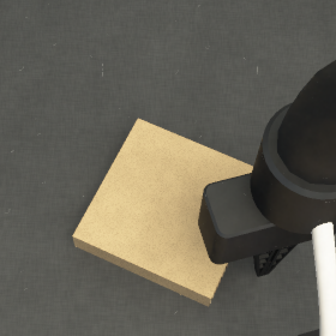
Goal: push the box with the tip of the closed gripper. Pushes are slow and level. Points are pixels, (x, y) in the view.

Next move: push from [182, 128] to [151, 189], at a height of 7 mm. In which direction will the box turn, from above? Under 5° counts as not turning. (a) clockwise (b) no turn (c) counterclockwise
c
